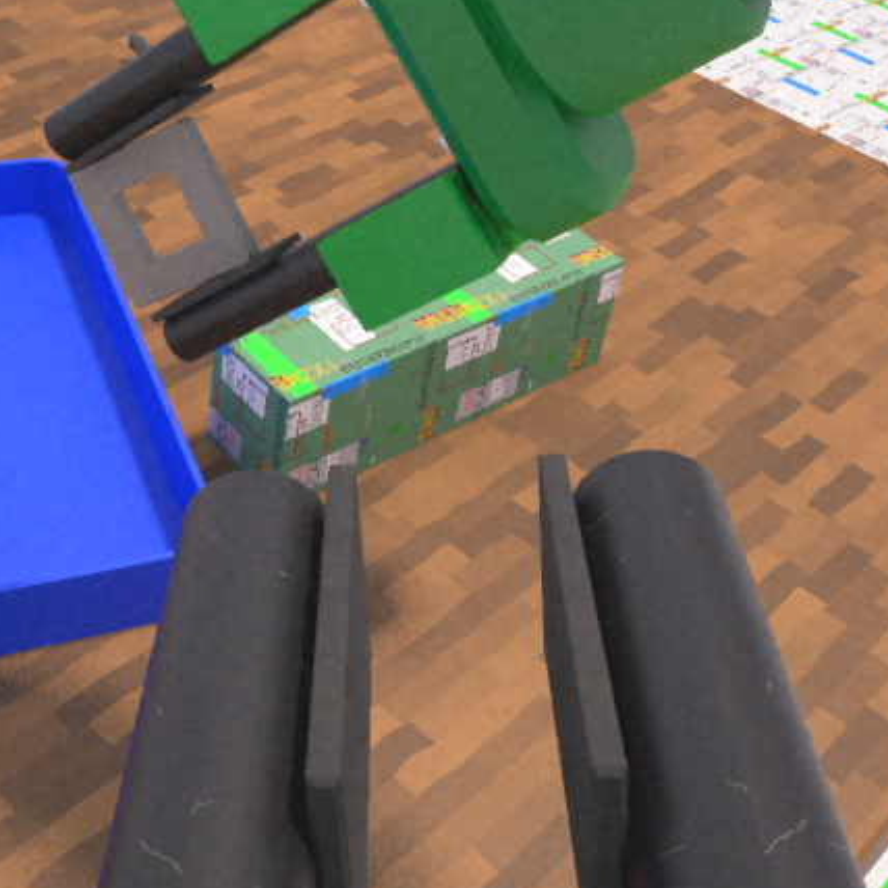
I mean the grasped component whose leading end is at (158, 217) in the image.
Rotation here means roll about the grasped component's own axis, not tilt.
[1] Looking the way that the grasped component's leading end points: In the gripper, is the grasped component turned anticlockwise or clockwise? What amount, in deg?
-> 4 deg anticlockwise
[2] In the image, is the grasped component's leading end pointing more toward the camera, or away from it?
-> toward
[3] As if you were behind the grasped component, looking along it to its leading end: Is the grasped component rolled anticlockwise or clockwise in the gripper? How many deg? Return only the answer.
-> 4 deg anticlockwise
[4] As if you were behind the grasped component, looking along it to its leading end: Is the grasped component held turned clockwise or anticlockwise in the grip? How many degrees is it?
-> 4 deg anticlockwise
